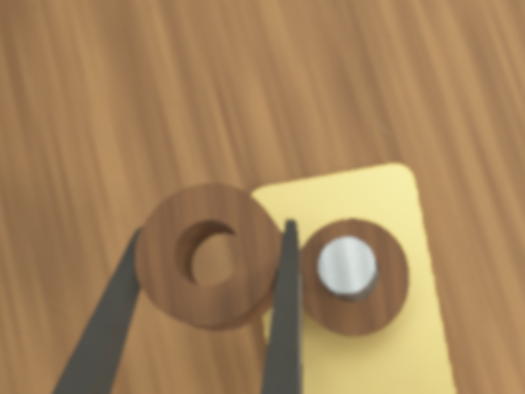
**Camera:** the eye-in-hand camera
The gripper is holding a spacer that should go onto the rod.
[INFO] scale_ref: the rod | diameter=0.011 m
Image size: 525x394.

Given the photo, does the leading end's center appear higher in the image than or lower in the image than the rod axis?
lower
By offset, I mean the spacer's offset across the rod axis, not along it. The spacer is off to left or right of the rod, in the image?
Left
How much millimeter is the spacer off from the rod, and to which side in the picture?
23 mm to the left
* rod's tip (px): [346, 265]
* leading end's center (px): [223, 264]
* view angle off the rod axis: 8 degrees
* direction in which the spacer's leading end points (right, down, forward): [-0.02, 0.26, 0.96]
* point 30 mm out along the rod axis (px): [334, 241]
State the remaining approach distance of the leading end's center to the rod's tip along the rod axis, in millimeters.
Unclear when looking along the axis: probably 0 to 14 mm. A look from the side would help.
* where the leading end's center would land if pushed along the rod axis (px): [230, 269]
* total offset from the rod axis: 23 mm
